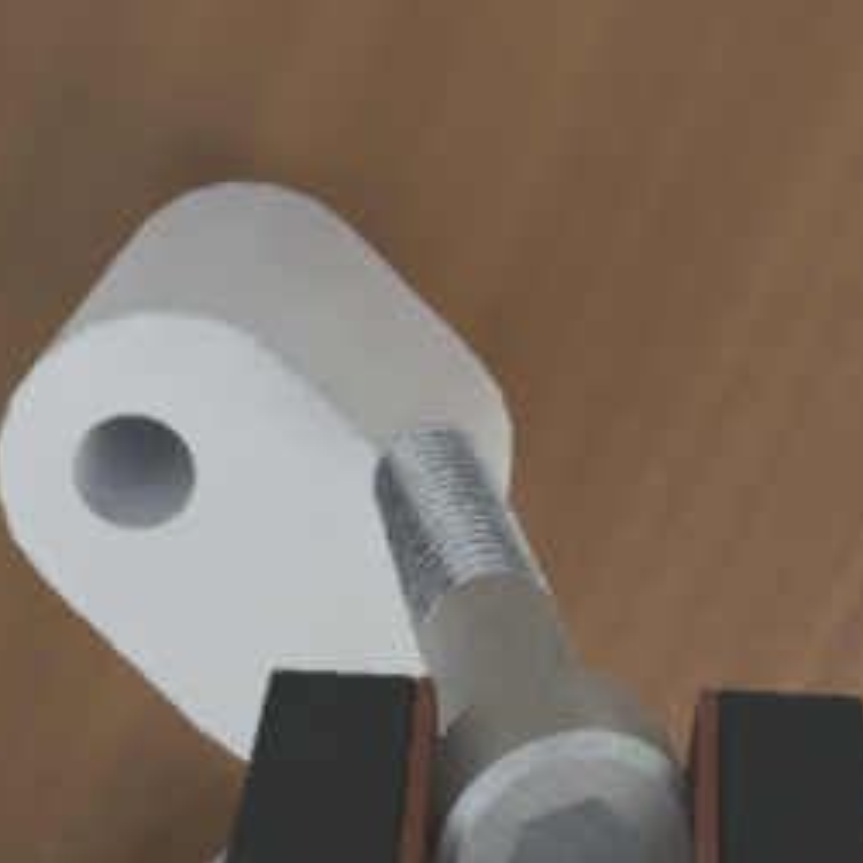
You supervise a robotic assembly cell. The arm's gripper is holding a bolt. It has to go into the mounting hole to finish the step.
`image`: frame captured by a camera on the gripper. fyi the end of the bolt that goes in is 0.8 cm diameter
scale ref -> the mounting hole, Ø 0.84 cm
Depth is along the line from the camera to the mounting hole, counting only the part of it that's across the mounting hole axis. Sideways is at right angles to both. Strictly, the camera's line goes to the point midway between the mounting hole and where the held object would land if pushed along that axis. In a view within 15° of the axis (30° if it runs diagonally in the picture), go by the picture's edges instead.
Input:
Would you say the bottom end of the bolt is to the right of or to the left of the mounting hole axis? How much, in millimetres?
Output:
19 mm right

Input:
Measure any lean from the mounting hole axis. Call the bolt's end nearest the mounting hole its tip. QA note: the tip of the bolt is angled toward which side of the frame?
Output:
Left

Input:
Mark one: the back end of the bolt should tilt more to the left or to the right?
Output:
left

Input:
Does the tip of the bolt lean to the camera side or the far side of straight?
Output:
It leans to the far side, by 5.7°.

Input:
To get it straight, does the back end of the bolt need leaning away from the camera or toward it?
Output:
Away from the camera

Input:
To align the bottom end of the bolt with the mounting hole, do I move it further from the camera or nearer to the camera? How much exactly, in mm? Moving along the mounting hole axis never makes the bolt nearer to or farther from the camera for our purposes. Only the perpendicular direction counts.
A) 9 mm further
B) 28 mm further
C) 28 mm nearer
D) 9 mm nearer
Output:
A

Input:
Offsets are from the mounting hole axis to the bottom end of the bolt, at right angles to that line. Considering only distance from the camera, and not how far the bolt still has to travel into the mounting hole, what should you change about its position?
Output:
Move it farther from the camera
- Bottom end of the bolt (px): [431, 477]
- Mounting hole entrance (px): [133, 472]
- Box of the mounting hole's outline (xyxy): [72, 414, 195, 529]
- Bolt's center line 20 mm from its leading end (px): [487, 630]
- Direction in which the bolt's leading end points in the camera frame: [-0.22, -0.19, 0.96]
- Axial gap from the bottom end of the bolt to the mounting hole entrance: 4 mm
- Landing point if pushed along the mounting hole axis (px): [437, 450]
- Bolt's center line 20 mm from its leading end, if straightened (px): [398, 638]
